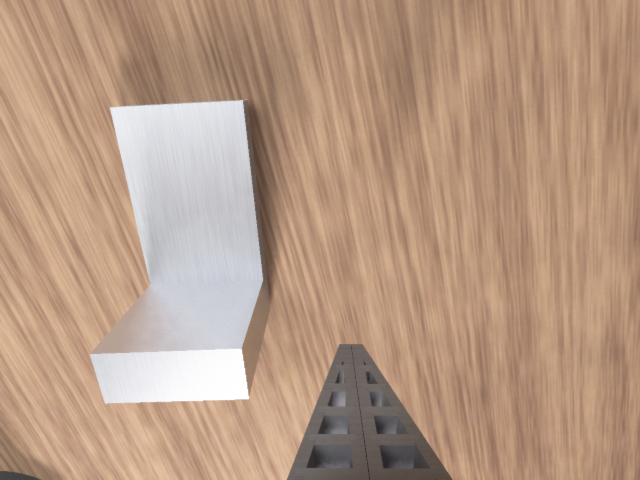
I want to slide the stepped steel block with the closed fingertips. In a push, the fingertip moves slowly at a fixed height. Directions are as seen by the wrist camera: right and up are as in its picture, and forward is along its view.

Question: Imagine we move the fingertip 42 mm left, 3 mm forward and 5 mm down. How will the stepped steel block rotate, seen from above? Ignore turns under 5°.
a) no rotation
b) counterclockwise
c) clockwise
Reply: c

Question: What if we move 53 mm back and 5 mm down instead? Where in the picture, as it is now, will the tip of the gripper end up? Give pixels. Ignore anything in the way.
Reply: (366, 426)

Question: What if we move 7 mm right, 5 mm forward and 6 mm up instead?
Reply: (367, 331)
